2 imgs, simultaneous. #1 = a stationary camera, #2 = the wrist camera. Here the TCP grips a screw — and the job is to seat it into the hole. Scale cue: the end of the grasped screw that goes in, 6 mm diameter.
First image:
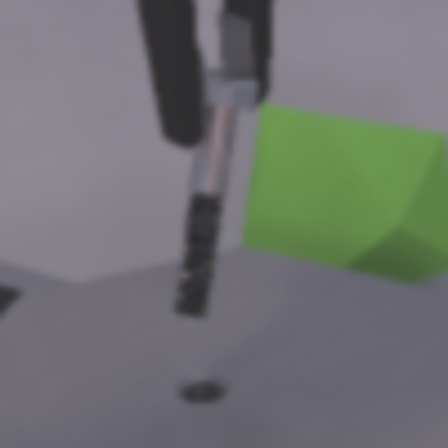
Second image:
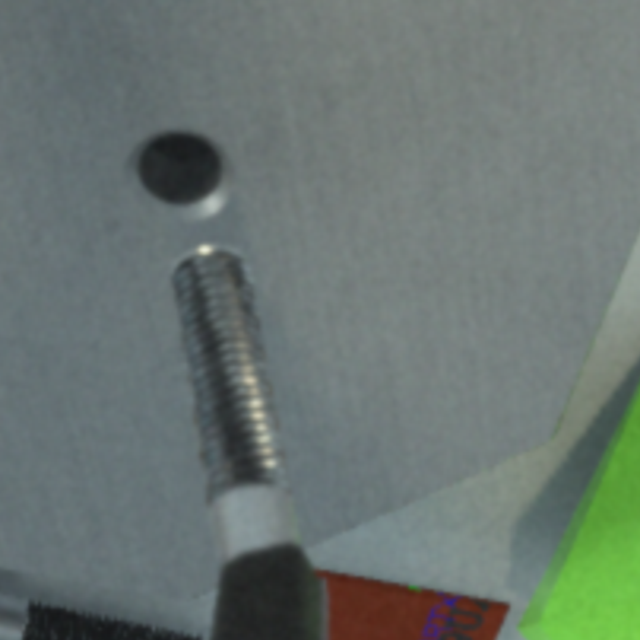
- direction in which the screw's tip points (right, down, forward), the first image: [-0.16, 0.93, 0.34]
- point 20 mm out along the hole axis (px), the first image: [194, 279]
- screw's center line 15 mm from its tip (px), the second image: [239, 442]
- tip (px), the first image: [189, 316]
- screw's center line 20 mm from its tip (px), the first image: [207, 190]
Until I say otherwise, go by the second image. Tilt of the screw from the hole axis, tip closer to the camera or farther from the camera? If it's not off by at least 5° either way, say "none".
closer
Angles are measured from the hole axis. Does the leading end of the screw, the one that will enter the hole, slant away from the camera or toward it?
toward
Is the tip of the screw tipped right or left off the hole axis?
left
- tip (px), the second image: [208, 266]
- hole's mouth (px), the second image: [179, 176]
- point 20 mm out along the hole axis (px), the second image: [165, 333]
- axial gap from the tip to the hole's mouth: 11.9 mm
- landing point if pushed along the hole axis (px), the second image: [214, 177]
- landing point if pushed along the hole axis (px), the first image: [193, 379]
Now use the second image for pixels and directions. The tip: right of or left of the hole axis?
right
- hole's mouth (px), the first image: [202, 388]
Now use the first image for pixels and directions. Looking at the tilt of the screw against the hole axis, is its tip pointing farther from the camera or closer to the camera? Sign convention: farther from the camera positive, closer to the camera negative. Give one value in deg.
-19
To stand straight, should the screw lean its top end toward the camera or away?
toward
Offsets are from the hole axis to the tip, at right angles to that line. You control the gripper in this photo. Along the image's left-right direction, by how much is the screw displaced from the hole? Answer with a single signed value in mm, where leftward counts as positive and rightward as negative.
+1.3 mm
